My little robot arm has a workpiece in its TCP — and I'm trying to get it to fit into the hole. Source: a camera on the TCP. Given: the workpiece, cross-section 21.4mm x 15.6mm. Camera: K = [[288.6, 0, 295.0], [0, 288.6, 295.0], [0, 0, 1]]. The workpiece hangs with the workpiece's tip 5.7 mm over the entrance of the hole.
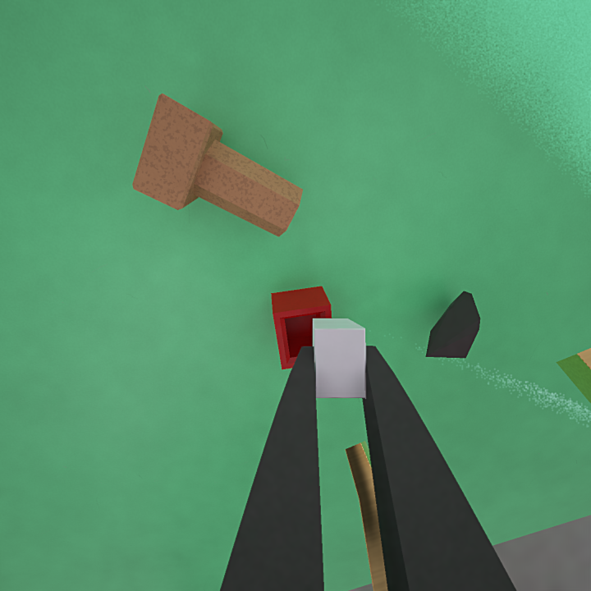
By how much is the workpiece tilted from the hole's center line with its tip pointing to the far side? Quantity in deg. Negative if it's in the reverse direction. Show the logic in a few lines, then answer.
If it were straight, the workpiece would be seen about 37° from end-on
It's seen about 10° from end-on
Its rear end leans 37 - 10 = 27° to the near side, so its tip points to the far side
Answer: 27
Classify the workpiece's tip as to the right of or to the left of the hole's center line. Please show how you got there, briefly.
Tip at (330, 342), hole at (305, 338)
Gap along the axis ≈ 5.7 mm
Pushed straight in, it lands at (327, 335)
Its miss has a component of 22.4 px right
Scale that way ≈ 2.13 px/mm
Offset = 22.4 / 2.13 = 10.5 mm
Answer: right
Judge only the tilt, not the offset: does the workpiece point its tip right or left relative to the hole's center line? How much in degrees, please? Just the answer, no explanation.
right, 1 degree
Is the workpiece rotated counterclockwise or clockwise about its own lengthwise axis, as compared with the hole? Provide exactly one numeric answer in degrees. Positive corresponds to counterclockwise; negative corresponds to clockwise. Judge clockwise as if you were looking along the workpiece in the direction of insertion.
-6
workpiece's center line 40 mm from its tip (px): (339, 361)
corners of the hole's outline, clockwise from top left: (284, 321), (321, 315), (324, 355), (290, 360)
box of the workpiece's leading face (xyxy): [312, 318, 347, 365]
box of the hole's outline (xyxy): [284, 315, 324, 360]
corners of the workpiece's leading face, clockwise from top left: (312, 318), (347, 318), (347, 365), (313, 365)
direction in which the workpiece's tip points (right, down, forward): [0.05, 0.00, 1.00]
